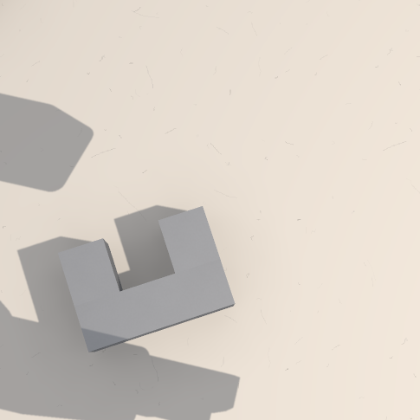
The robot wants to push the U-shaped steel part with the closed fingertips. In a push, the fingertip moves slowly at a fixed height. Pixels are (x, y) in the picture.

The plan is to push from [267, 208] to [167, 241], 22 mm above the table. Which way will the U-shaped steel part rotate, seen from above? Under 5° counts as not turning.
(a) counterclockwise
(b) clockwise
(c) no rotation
a
